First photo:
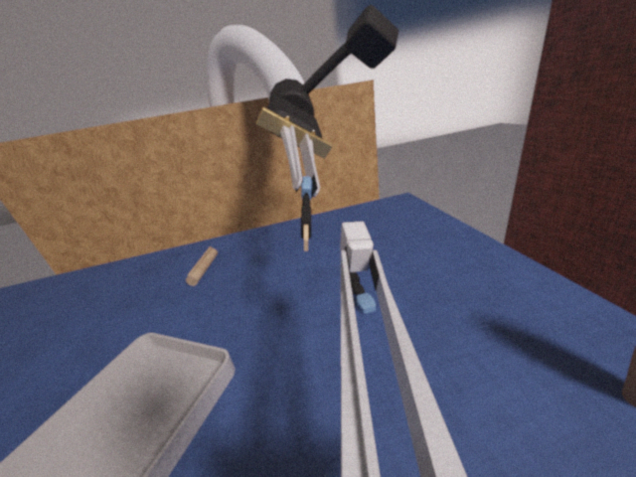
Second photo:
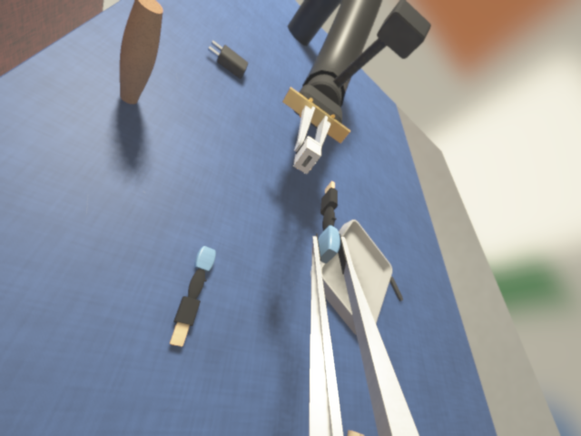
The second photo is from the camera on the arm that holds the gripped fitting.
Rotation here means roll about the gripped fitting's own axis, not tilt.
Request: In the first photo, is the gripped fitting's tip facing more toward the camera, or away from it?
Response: toward

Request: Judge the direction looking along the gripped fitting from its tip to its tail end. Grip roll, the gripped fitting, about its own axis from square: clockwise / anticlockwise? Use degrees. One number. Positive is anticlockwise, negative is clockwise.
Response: 29

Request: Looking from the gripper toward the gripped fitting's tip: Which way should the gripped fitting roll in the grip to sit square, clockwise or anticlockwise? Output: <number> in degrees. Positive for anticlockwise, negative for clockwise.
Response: 29
